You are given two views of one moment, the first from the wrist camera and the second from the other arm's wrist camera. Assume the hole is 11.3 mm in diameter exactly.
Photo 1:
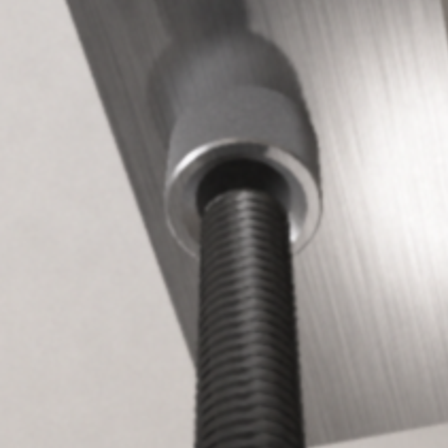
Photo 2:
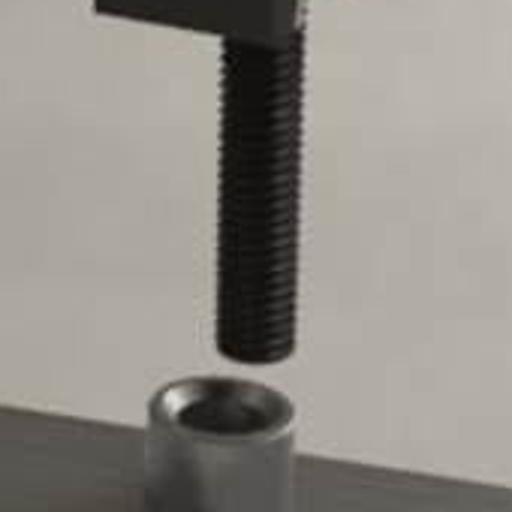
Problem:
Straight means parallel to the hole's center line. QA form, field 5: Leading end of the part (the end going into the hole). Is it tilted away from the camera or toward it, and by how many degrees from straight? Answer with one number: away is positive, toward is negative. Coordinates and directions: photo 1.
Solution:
-2°
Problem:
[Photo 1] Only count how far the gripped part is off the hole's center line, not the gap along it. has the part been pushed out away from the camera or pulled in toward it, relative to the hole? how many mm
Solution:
pulled in toward the camera, 4 mm
